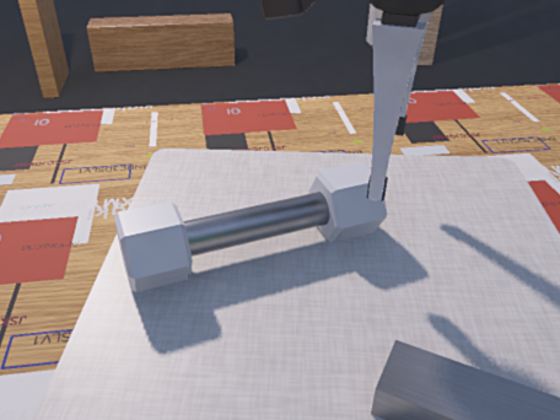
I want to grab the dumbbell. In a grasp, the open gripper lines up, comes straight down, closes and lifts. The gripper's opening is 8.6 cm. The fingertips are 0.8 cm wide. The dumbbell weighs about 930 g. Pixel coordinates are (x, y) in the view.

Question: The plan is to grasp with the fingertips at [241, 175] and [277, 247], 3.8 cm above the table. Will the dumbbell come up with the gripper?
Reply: No
